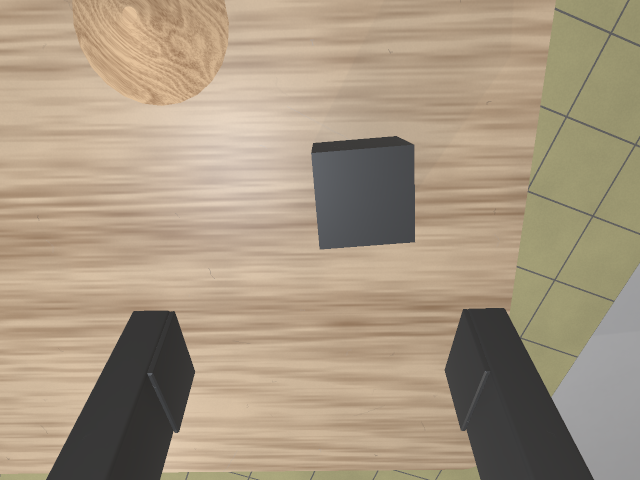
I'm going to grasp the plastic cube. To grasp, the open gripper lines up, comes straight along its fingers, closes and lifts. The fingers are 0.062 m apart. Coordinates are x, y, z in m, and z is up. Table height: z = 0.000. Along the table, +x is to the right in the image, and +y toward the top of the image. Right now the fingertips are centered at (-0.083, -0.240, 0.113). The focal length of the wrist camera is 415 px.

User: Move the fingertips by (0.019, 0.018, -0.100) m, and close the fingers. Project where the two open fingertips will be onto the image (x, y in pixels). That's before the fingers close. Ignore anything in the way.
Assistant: (292, 182) and (431, 181)

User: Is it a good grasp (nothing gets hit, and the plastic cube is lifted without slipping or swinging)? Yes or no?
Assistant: Yes

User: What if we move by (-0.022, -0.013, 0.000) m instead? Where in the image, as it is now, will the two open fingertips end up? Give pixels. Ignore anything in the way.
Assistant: (102, 388) and (358, 387)
